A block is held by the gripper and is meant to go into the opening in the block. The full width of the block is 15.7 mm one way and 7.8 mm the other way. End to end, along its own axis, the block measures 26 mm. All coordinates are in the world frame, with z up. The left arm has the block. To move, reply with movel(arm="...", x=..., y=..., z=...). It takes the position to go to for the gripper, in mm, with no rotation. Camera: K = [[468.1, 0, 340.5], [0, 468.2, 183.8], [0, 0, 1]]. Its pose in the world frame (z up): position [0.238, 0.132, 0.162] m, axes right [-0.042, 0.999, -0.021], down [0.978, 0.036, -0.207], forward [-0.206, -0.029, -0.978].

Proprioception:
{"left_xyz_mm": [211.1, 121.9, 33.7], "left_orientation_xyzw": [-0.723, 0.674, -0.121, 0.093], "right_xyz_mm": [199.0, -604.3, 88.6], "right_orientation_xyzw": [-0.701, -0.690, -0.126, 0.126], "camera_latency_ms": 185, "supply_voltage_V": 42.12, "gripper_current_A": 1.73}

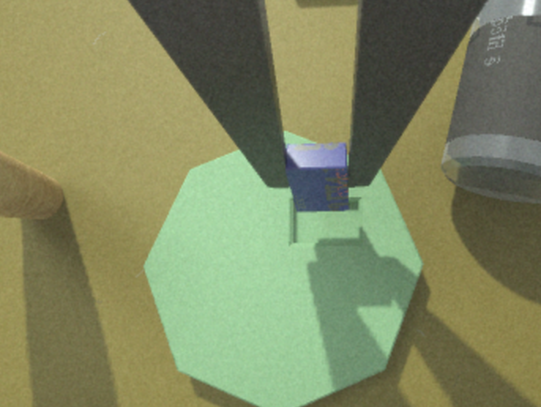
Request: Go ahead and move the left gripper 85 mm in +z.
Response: movel(arm="left", x=211.1, y=121.9, z=118.7)
